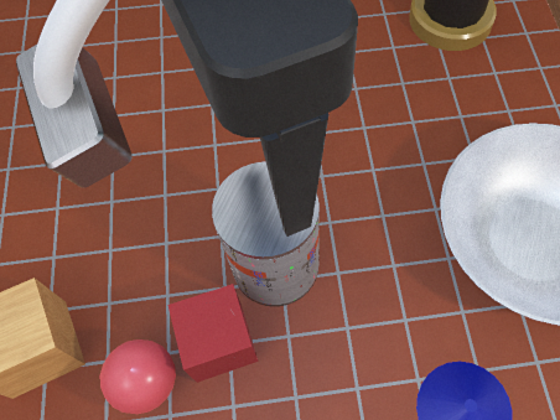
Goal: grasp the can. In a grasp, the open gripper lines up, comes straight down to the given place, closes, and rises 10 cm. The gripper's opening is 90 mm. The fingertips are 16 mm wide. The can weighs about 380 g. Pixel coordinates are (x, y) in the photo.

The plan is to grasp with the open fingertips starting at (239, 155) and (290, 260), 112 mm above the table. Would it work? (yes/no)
no
